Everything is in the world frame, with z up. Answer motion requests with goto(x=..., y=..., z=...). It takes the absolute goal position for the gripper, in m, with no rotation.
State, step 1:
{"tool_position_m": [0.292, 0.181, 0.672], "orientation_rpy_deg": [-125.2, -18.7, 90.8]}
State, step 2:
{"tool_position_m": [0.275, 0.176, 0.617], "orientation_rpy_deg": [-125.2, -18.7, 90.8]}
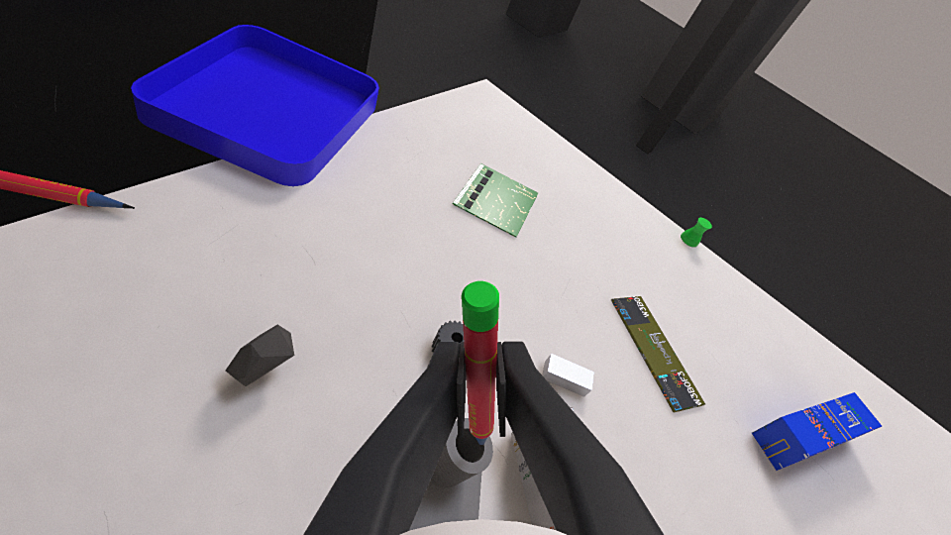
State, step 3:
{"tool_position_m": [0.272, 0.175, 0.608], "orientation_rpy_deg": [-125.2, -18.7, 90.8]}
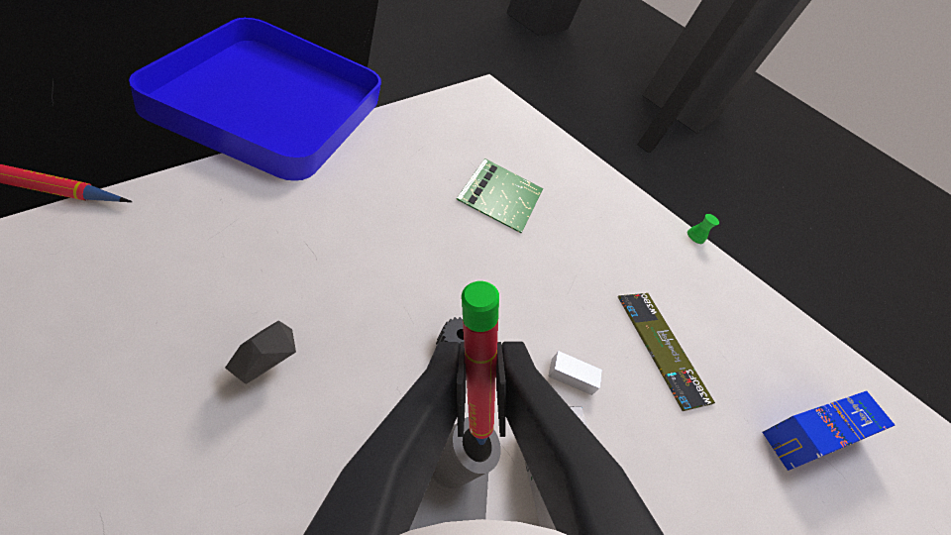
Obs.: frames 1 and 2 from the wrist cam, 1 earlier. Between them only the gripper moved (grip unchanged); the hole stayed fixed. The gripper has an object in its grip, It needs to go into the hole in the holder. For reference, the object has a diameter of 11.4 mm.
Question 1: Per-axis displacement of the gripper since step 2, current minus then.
[-0.003, -0.001, -0.009]

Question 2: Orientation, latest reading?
[-125.2, -18.7, 90.8]
